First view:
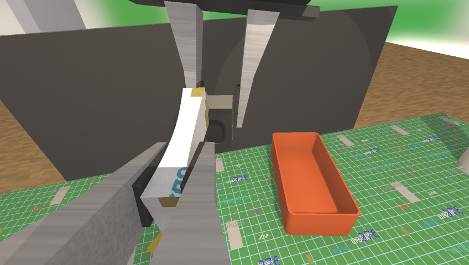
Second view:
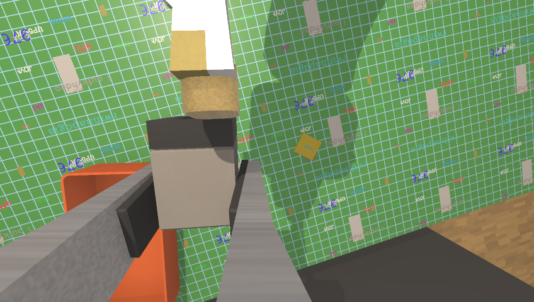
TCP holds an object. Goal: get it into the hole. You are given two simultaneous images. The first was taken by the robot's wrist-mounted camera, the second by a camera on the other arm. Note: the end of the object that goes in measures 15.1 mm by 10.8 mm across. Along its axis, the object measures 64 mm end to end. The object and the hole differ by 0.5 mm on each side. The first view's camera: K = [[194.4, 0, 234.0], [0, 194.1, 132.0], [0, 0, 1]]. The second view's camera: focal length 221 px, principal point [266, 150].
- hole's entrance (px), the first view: [214, 132]
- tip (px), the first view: [198, 100]
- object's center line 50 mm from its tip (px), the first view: [180, 176]
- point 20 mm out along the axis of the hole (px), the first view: [210, 152]
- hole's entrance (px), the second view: [199, 117]
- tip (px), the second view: [214, 115]
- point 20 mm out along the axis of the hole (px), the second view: [194, 47]
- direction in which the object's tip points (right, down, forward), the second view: [0.06, 1.00, 0.05]
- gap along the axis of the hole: 1 mm
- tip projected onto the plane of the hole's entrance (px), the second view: [214, 121]
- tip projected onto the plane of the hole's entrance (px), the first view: [198, 99]
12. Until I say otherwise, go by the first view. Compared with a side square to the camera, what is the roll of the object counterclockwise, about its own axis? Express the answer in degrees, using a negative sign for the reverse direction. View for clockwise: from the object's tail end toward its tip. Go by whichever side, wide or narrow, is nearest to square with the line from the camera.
19.0
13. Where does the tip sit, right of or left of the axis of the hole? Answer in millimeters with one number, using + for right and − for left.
-14
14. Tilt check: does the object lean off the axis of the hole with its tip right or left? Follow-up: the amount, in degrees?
left, 4.3°
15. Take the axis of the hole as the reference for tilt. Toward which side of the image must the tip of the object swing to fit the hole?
Right
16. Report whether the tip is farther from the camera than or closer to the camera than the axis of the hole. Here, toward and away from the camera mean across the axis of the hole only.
closer
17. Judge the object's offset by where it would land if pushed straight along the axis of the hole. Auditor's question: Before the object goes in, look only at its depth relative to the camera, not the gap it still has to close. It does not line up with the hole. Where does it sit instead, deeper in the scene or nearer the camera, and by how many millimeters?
Nearer the camera, 18 mm
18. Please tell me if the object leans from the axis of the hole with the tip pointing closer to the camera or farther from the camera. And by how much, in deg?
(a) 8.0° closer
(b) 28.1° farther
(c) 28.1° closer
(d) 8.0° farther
a
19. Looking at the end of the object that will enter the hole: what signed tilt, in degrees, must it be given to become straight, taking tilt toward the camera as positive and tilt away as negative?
-8.0°
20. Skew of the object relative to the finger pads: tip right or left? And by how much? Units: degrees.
left, 1.4°
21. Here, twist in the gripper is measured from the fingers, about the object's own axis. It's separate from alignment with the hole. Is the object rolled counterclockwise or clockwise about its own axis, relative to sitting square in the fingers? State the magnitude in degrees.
clockwise, 0.1°
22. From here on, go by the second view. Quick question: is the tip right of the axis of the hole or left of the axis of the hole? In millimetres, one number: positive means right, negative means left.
4
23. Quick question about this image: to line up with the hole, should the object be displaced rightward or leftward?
It should be displaced leftward.
